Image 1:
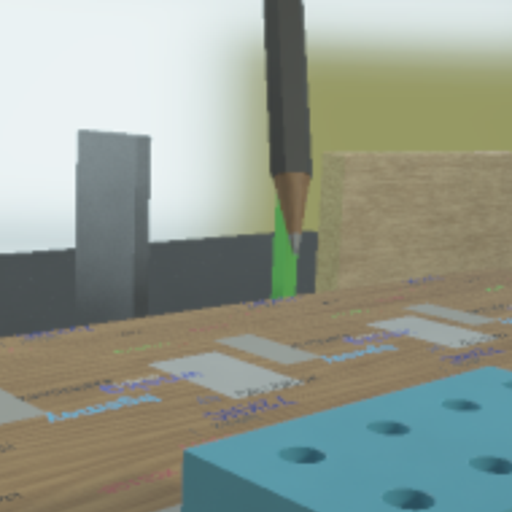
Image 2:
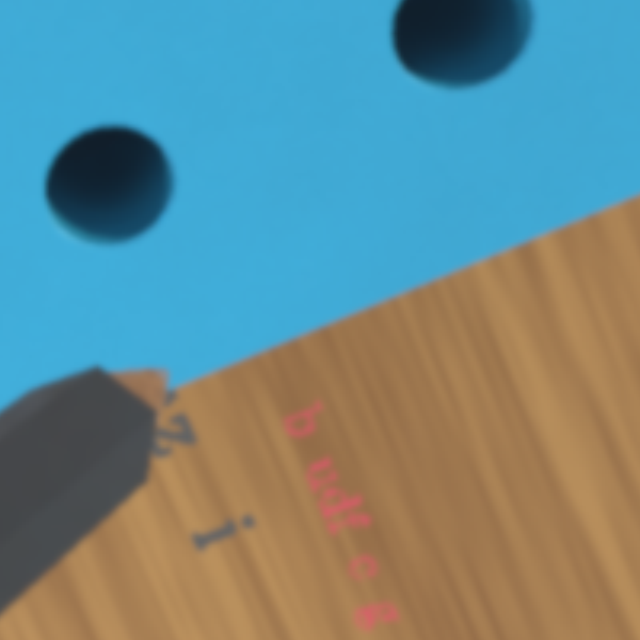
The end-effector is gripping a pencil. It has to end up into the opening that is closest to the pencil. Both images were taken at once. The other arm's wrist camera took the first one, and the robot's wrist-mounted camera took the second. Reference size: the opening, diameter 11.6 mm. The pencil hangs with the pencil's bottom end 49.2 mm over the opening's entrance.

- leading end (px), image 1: (295, 254)
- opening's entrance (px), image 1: (302, 454)
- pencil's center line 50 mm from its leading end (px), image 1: (285, 51)
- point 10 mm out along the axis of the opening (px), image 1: (304, 414)
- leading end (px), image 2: (163, 374)
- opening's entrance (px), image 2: (108, 186)
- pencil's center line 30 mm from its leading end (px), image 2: (35, 477)
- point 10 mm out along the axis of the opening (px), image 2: (117, 208)
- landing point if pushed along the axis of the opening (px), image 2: (110, 231)
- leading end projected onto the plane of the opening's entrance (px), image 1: (285, 456)
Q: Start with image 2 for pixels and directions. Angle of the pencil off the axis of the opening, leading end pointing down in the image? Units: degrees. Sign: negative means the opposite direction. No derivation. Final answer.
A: 0
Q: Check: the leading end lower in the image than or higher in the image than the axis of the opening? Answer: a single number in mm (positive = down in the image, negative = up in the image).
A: 4.4
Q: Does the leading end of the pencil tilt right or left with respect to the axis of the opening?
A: right
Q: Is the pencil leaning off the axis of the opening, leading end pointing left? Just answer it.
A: no
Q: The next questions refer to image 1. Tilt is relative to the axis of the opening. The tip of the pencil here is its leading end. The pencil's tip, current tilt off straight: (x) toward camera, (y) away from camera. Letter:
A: x
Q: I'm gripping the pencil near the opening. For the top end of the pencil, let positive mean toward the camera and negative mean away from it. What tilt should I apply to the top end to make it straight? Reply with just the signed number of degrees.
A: 21
